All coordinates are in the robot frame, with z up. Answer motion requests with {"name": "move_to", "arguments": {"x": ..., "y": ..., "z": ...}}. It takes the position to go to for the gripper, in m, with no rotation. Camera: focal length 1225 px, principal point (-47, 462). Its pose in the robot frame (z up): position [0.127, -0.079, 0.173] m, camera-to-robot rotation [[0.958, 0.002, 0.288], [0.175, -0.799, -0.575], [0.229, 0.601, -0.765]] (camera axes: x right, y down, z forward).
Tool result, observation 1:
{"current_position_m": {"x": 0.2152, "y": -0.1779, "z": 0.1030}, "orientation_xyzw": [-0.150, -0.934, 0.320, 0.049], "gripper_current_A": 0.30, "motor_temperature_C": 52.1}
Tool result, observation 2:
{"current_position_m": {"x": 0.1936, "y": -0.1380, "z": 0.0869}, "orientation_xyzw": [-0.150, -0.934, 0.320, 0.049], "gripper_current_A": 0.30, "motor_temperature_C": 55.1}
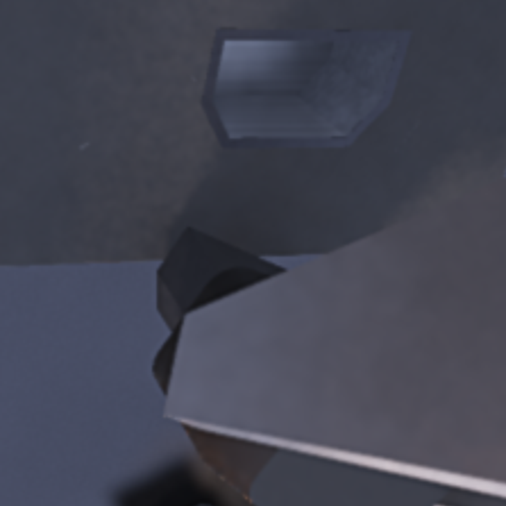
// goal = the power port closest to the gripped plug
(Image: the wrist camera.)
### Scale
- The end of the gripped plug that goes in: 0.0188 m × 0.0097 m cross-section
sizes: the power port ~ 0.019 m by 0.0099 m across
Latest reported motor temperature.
55.1 C

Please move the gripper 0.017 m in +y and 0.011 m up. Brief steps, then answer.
Now at {"x": 0.1936, "y": -0.1380, "z": 0.0869}
Move by {"x": 0.0000, "y": 0.0170, "z": 0.0110}
x: 0.1936 + 0.0000 = 0.1936
y: -0.1380 + 0.0170 = -0.1210
z: 0.0869 + 0.0110 = 0.0979
Answer: {"name": "move_to", "arguments": {"x": 0.1936, "y": -0.1210, "z": 0.0979}}

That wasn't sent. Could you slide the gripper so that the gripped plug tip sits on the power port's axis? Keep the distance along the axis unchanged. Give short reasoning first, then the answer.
Now at {"x": 0.1936, "y": -0.1380, "z": 0.0869}
Move by {"x": 0.0024, "y": 0.0214, "z": 0.0000}
x: 0.1936 + 0.0024 = 0.1960
y: -0.1380 + 0.0214 = -0.1166
z: 0.0869 + 0.0000 = 0.0869
Answer: {"name": "move_to", "arguments": {"x": 0.1960, "y": -0.1166, "z": 0.0869}}
